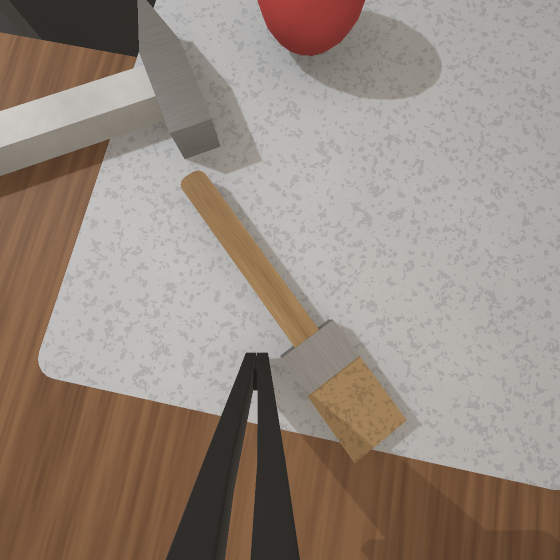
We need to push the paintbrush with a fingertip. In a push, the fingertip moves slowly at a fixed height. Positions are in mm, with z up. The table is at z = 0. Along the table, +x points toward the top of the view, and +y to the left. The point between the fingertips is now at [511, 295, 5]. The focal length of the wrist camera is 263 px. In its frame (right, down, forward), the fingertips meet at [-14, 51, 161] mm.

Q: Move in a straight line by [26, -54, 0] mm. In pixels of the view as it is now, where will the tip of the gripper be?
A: [342, 320]

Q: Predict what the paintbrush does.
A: It slides, and turns counterclockwise by about 25° (seen from above).

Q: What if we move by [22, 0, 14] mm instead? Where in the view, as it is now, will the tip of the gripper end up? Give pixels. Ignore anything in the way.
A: [255, 327]

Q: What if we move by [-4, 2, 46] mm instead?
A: [246, 392]
